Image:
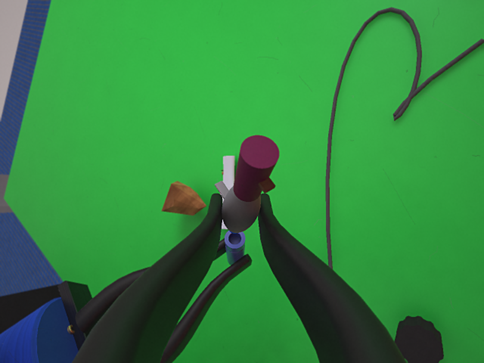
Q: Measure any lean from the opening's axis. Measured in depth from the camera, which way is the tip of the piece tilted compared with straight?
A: Away from the camera
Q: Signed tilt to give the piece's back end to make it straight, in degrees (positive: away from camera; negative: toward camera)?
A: +5°
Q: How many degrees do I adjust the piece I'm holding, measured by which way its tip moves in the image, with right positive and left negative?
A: 7°
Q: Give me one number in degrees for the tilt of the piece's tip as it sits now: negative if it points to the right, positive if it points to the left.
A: +7°
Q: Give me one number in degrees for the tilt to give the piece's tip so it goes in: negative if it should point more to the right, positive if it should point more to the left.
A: -7°
